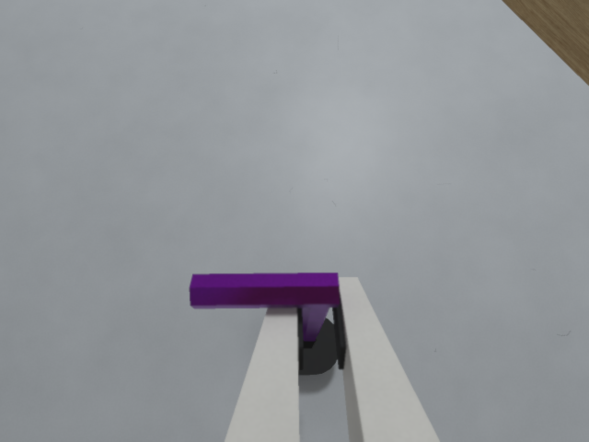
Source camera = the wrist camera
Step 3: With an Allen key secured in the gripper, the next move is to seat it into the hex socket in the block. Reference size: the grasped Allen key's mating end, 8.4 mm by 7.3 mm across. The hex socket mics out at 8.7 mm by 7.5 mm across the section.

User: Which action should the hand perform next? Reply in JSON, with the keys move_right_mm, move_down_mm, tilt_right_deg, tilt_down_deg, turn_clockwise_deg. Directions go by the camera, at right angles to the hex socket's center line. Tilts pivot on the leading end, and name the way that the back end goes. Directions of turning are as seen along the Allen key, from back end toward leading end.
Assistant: {"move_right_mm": 0.0, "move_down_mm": 0.1, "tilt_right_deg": 0, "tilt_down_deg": 0, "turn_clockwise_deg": 0}
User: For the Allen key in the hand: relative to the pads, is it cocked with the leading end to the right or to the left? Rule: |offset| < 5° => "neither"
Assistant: neither
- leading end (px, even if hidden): [309, 332]
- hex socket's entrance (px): [306, 340]
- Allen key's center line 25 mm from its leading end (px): [311, 324]
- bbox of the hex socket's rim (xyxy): [298, 332, 315, 348]
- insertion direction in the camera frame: [0.00, 0.36, 0.93]
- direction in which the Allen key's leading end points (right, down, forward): [0.00, 0.36, 0.93]
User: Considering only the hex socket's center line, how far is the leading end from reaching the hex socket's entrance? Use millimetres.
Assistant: Can't tell exactly from nearly end-on: probably 24 to 47 mm. A side view would settle it.
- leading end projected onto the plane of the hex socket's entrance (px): [306, 340]
